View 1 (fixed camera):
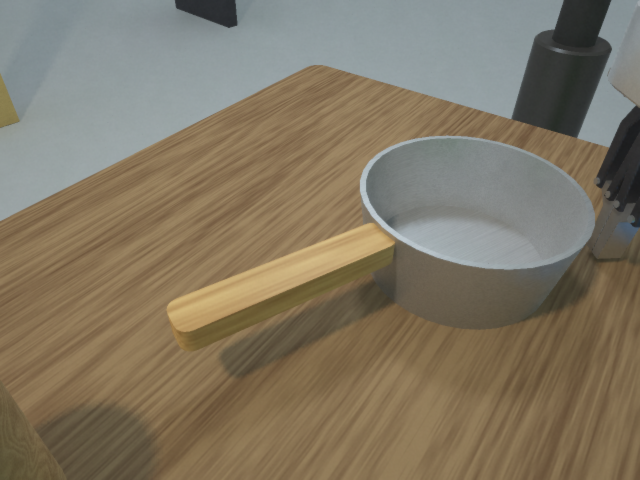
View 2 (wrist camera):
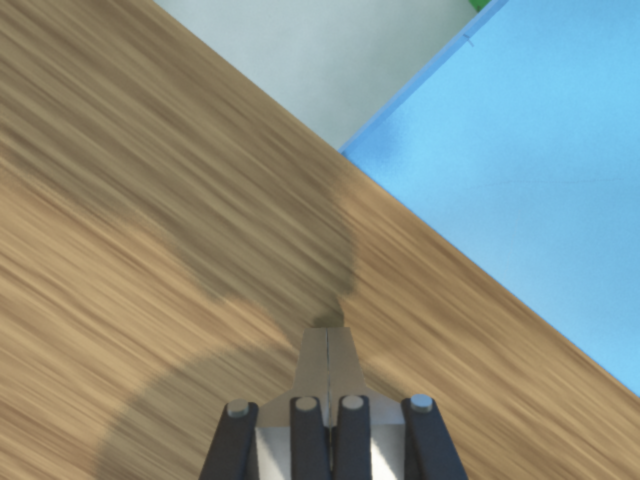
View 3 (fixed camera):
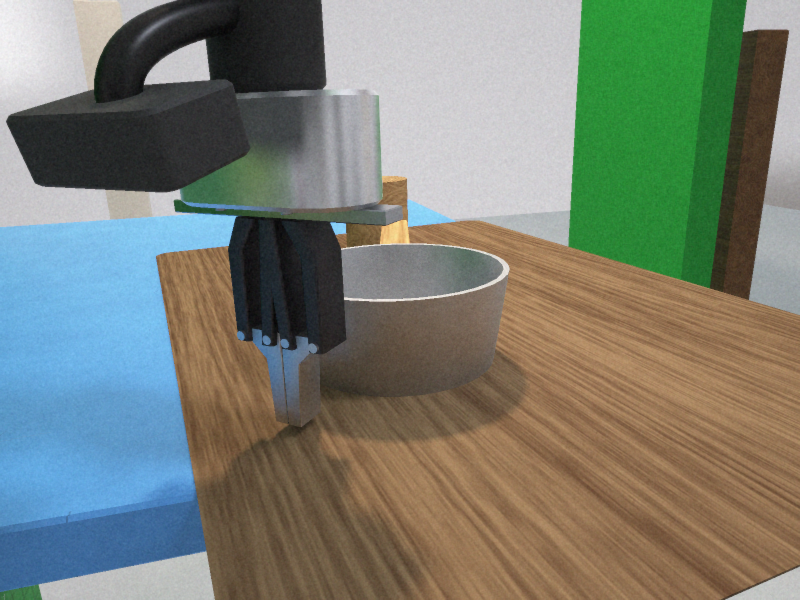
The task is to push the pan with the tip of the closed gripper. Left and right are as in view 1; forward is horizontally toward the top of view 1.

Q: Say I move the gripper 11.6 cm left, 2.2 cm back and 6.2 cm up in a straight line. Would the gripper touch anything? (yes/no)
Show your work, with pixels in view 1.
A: Path of the gripper's tip: (603, 250) to (456, 191)
Height above the table: 0.5 cm to 6.8 cm
After 2.5 cm, a finger hits the pan at (573, 179).
Answer: yes
